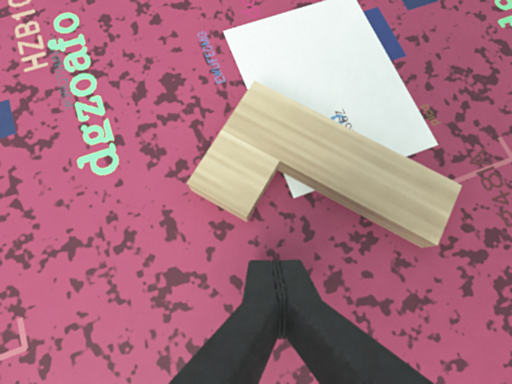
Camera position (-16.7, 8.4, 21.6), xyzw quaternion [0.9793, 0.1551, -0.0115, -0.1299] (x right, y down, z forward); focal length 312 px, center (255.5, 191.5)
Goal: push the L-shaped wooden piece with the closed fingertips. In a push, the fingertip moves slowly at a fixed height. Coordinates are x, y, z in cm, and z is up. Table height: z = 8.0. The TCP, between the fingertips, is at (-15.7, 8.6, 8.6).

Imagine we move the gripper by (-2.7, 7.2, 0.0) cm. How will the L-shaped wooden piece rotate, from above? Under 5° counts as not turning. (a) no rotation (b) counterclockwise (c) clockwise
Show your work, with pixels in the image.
The push goes from (275, 276) to (263, 106).
In the image, it goes mostly up.
The center of mass is at (314, 164).
The push's line passes left of the center of mass.
Pushing up, left of the center of mass, turns it clockwise.
Answer: c
